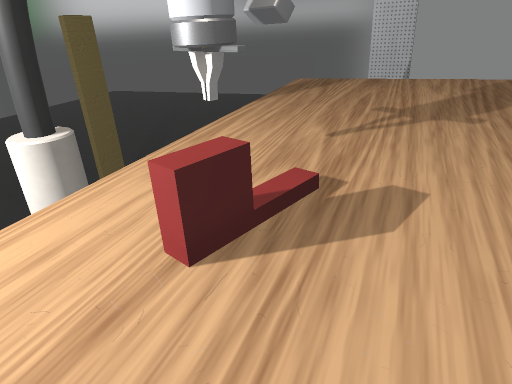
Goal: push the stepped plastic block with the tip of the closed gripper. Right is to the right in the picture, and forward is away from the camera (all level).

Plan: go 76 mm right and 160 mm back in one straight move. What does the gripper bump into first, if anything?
Nothing
